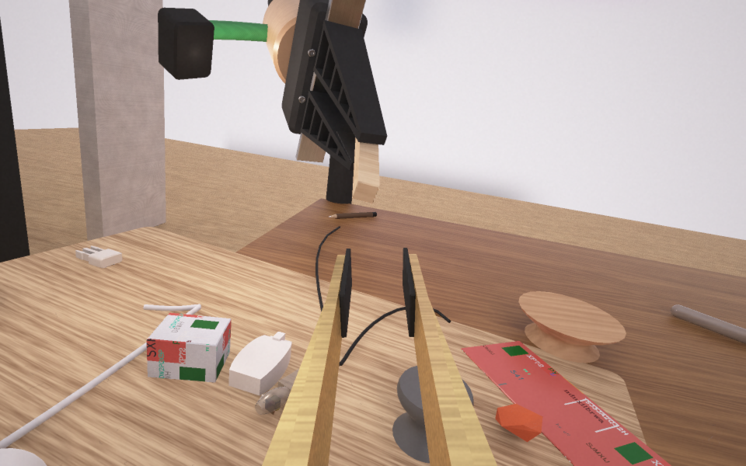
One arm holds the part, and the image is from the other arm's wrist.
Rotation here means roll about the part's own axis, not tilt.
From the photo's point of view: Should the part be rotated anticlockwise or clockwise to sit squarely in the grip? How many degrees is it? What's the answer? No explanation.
0°

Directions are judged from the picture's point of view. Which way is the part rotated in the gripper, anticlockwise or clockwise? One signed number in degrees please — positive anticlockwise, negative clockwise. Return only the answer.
0
